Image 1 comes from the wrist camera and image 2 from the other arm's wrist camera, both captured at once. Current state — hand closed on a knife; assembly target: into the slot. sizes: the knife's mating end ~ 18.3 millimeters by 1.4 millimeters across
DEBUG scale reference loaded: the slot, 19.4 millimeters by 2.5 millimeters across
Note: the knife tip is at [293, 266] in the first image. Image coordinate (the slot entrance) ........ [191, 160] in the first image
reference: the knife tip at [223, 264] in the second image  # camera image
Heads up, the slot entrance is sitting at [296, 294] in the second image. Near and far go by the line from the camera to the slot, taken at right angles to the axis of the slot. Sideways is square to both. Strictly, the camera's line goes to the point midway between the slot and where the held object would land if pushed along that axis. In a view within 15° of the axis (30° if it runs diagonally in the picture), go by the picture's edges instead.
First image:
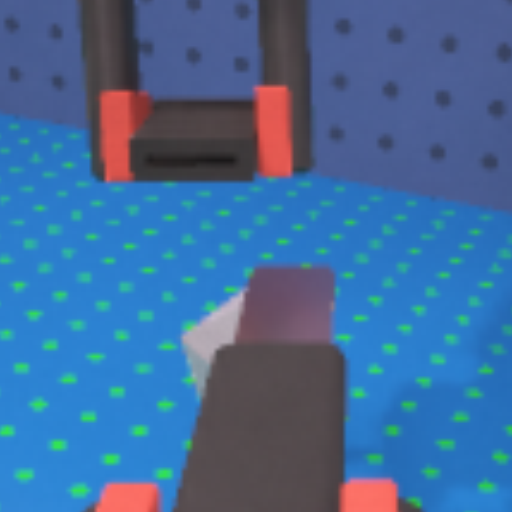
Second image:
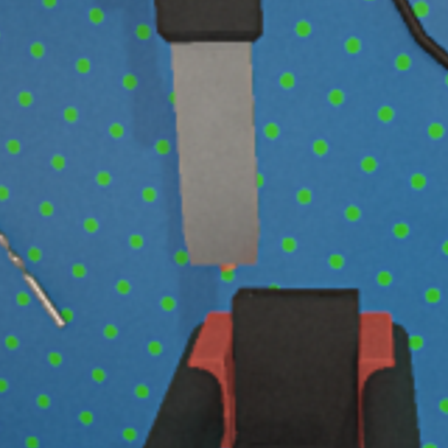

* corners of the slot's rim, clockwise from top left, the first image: [145, 155], [236, 154], [237, 166], [146, 166]
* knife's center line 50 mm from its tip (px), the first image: [280, 360]
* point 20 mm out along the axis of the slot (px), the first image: [176, 185]
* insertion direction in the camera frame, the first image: [0.02, -0.41, 0.91]
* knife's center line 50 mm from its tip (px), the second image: [211, 53]
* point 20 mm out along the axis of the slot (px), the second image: [295, 200]
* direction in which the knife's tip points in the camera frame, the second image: [0.01, 0.98, 0.21]
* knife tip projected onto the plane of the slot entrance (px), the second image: [223, 265]
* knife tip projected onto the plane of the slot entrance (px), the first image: [293, 266]

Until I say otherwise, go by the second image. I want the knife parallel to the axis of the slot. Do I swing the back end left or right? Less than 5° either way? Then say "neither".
neither

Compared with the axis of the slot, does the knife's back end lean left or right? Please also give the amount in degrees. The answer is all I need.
left, 1.0°

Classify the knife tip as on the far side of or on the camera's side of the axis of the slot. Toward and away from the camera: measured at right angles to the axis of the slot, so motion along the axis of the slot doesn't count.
far side

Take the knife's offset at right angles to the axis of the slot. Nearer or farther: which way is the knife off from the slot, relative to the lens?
Farther

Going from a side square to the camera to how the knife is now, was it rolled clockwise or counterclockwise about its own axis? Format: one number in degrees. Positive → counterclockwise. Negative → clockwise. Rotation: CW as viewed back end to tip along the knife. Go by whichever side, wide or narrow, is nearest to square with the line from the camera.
-13.5

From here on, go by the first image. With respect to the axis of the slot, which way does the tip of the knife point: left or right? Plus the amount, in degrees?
left, 1.5°
